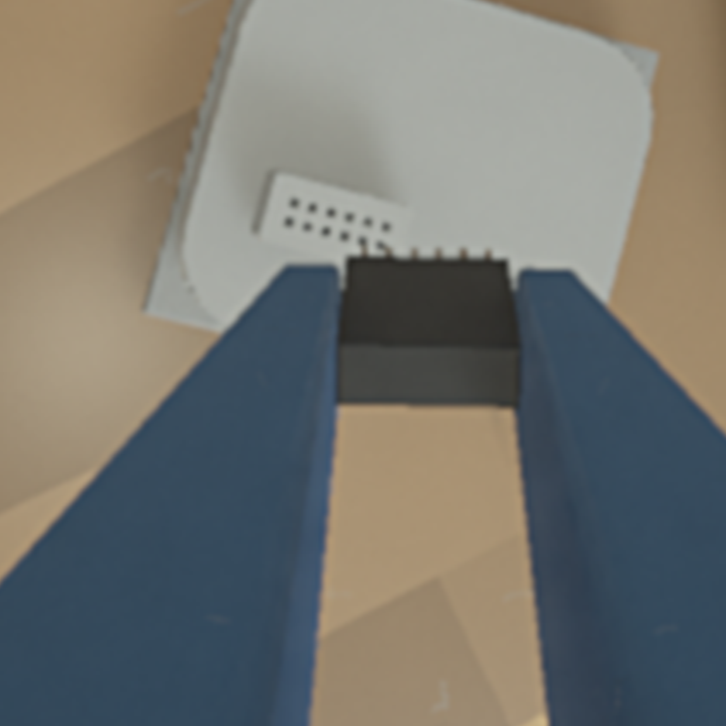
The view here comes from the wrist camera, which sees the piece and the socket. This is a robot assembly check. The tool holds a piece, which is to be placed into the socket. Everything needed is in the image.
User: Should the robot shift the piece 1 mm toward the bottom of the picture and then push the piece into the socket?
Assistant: Not yet. Tilt the piece's tail end 14° to the right and 14° toward the top of the picture, pivoting on its leading end. Roll it 16° clockwise, as seen from its tail end. Then make that move, and guide it straight in.
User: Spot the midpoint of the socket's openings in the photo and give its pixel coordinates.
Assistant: x=337, y=224
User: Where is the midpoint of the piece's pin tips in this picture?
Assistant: x=426, y=262
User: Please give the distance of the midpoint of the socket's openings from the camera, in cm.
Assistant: 21.2 cm
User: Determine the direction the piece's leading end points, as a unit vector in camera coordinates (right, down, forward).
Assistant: [0.02, -0.23, 0.97]
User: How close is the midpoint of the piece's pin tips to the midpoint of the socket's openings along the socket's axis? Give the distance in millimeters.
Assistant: Hard to tell from nearly end-on: probably 35 to 57 mm. A side view would settle it.
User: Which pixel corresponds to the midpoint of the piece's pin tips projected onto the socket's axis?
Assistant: x=425, y=270
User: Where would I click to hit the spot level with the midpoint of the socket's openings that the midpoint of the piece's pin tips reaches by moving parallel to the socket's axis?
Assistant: x=338, y=218
